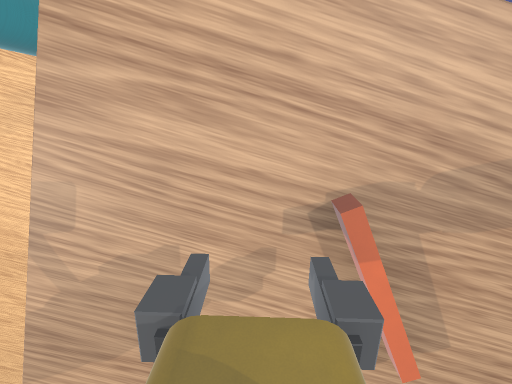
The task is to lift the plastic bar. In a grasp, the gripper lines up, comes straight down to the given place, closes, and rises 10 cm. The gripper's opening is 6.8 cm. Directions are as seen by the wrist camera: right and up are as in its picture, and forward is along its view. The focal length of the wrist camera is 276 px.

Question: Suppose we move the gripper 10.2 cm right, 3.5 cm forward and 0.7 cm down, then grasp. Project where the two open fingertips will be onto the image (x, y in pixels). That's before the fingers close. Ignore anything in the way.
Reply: (343, 263) and (427, 266)

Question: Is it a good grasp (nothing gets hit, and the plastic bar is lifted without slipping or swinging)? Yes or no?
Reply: Yes

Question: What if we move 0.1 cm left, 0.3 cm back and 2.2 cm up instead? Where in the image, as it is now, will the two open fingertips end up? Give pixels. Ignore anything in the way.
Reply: (206, 235) and (308, 238)

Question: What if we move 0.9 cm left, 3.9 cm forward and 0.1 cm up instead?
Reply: (206, 253) and (289, 255)

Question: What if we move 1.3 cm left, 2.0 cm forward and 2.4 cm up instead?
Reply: (197, 227) and (287, 230)
